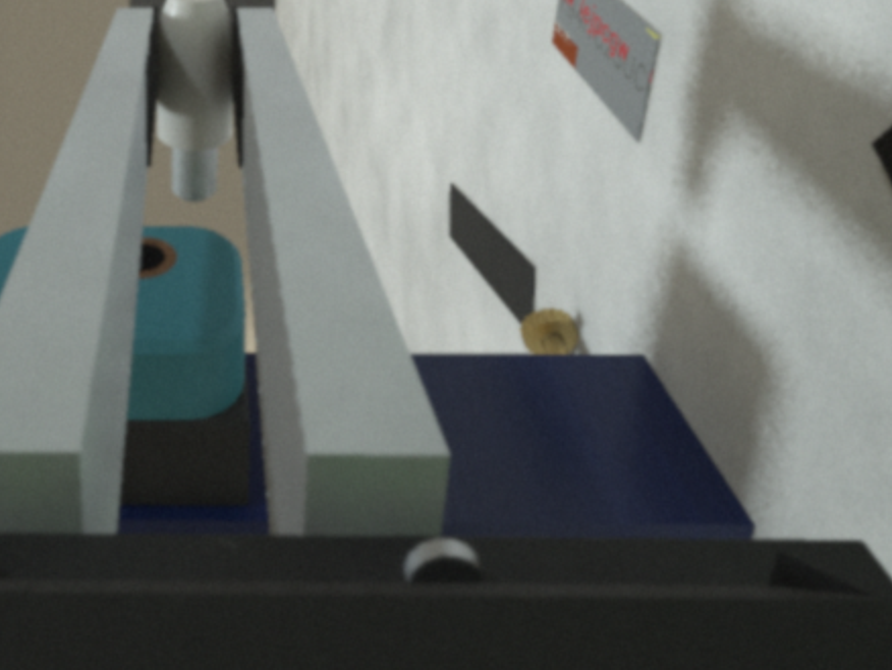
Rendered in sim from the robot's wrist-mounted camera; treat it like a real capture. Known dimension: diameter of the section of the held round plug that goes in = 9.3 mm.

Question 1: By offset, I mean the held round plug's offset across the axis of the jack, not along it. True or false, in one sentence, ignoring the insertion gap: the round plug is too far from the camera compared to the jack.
True, it is too far from the camera.

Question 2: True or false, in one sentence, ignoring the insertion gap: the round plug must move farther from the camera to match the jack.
False, it must not move farther from the camera.

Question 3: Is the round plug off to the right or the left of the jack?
It's off to the right.
